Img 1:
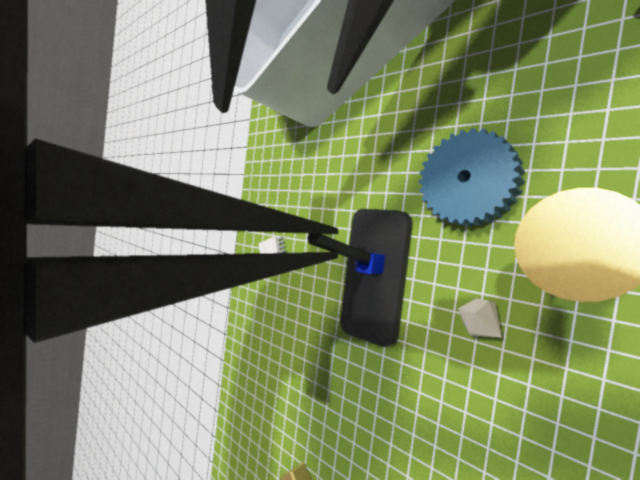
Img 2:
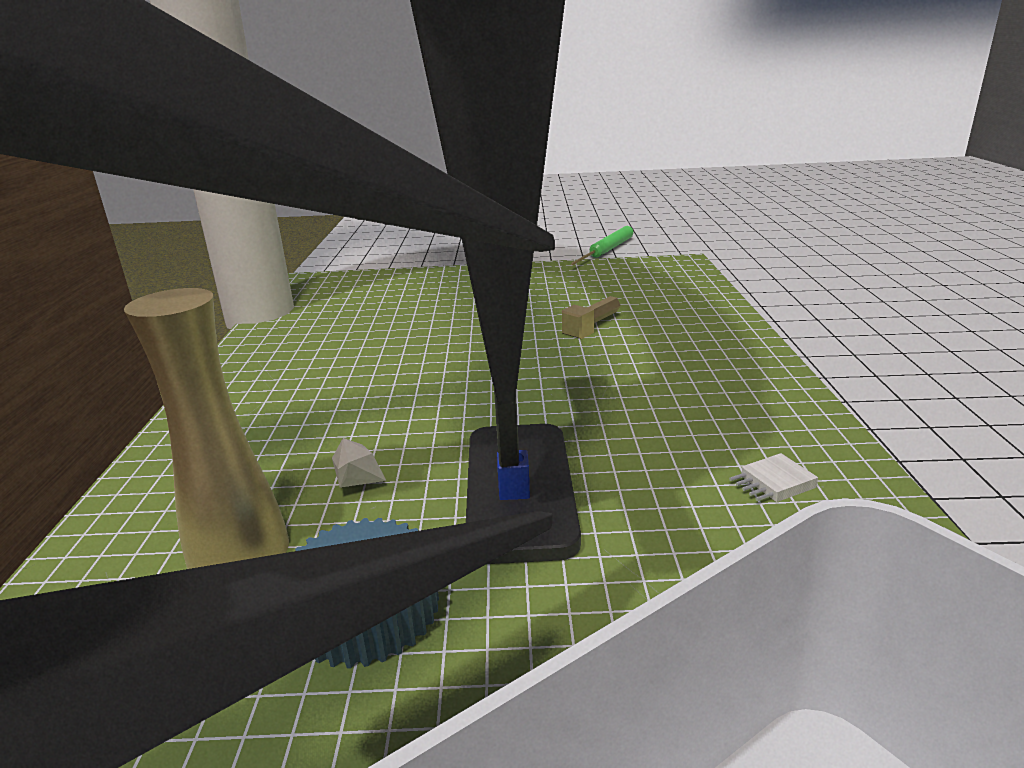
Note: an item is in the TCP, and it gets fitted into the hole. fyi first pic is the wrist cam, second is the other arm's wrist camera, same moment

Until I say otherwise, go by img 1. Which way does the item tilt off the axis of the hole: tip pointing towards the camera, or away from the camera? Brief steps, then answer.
Tip at (365, 257)
30 mm back along its center line: (334, 245)
If it were straight, that would be at (332, 256)
The difference has a component of 1.3 px towards the camera
At about 1.64 px/mm, that's 1.3 / 1.64 = 0.8 mm
Its rear end leans asin(0.8 / 30) = 2° that way, so its tip points away from the camera
=> Away
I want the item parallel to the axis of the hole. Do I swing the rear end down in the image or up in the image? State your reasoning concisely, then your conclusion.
Tip at (365, 257)
30 mm back along its center line: (334, 245)
If it were straight, that would be at (332, 256)
The difference has a component of 11.1 px up in the image
At about 2.07 px/mm, that's 11.1 / 2.07 = 5.4 mm
Its rear end leans asin(5.4 / 30) = 10° that way, so its tip points down in the image
=> Down
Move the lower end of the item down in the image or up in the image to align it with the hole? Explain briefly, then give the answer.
Tip at (365, 257), hole at (363, 263)
Gap along the axis ≈ 0.6 mm
Pushed straight in, it lands at (366, 257)
Its miss has a component of 5.9 px up in the image
Scale that way ≈ 1.8 px/mm
Offset = 5.9 / 1.8 = 3.3 mm
=> Down
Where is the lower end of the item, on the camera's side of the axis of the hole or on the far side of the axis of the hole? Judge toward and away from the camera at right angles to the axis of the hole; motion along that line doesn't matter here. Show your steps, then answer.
Img 1: tip at (365, 257), hole at (363, 263)
Img 2: tip at (509, 462), hole at (512, 458)
Let g be the gap along the axis, d the offset away from img 1's camera, and s the offset downward in img 1
s ≈ -3.3 mm
In img 1 it looks -1.3 mm out along the axis: 0.53 g + 0.85 d + 0.01 s = -1.3
In img 2 it looks -1.4 mm out along the axis: 0.84 g + 0.08 d + 0.54 s = -1.4
Solving: g = 0.6 mm, d = -1.9 mm
=> Camera's side
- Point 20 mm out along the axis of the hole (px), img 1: (342, 263)
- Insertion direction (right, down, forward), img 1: [0.64, 0.04, 0.76]
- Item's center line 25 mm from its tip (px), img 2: (505, 406)
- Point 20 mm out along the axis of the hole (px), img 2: (510, 408)
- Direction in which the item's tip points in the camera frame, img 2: [0.04, 0.80, 0.60]
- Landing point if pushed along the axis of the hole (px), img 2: (509, 463)
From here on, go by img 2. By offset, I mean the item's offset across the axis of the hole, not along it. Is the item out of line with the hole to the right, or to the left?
left
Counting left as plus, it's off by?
1.3 mm
